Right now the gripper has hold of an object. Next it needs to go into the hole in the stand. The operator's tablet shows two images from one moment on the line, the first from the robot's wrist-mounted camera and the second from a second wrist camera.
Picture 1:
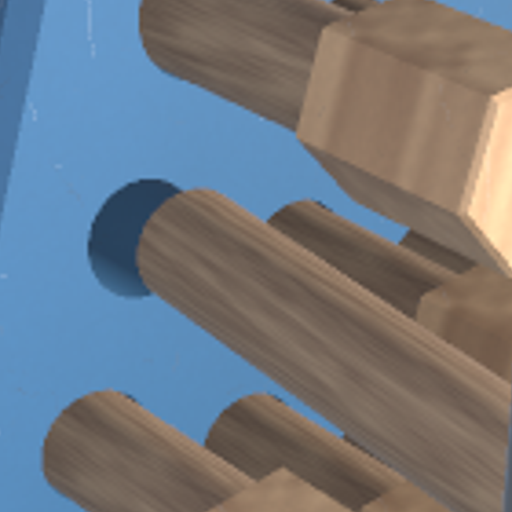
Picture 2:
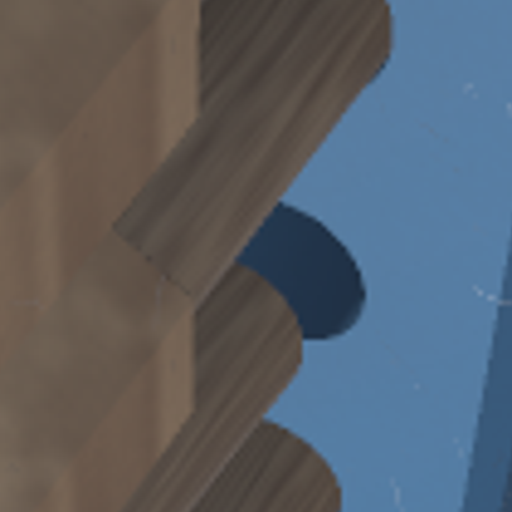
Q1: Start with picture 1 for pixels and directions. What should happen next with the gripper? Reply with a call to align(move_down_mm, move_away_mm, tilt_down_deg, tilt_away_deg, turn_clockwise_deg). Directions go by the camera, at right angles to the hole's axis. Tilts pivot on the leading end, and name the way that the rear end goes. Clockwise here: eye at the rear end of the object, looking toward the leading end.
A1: align(1.6, -1.0, -4, -1, 0)
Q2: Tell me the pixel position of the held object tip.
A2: (190, 245)
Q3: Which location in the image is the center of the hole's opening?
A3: (143, 239)
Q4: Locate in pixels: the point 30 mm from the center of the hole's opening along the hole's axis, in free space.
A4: (358, 360)
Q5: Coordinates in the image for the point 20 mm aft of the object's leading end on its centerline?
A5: (328, 341)
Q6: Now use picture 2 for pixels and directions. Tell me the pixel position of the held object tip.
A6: (228, 325)
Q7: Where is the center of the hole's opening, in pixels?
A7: (285, 271)
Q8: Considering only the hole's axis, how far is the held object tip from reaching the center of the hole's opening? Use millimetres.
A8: 4.7 mm
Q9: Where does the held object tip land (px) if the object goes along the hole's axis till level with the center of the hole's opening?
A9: (264, 276)
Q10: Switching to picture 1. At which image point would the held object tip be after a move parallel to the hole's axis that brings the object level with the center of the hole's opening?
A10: (159, 228)
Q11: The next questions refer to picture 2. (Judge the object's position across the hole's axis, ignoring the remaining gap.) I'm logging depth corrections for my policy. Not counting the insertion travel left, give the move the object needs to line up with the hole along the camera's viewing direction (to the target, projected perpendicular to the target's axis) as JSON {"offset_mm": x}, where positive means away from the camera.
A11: {"offset_mm": -1.6}
